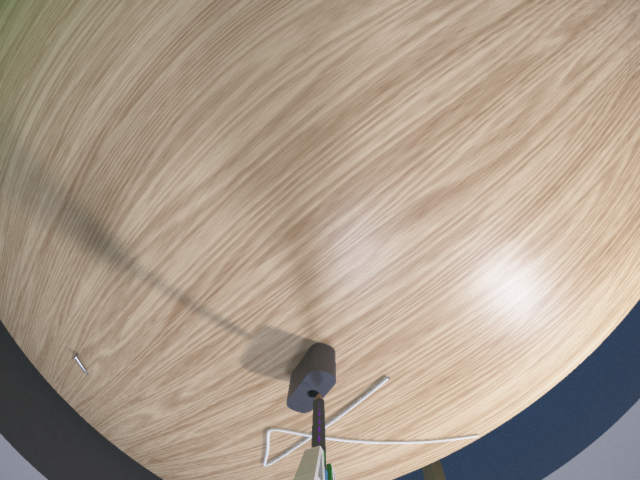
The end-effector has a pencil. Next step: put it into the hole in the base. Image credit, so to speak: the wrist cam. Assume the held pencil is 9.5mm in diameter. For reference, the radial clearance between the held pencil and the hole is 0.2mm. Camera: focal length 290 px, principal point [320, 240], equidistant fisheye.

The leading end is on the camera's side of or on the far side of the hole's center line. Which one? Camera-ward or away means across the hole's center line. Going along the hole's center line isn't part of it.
camera's side

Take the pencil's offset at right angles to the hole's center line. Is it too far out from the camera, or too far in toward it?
Too far in toward the camera, 8.3 mm.

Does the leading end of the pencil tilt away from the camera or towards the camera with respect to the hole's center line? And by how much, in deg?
17 deg away

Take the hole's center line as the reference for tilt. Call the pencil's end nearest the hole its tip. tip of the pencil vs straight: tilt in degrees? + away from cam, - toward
+17°

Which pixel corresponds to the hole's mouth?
[312, 393]

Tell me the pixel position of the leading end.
[319, 393]

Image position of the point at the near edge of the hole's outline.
[312, 390]

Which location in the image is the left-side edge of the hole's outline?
[306, 393]

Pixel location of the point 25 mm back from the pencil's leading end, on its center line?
[318, 409]

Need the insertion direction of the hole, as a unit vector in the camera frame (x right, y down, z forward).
[0.03, -0.29, 0.96]

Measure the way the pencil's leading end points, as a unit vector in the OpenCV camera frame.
[0.00, 0.00, 1.00]

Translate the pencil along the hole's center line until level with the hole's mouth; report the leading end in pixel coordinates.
[319, 387]
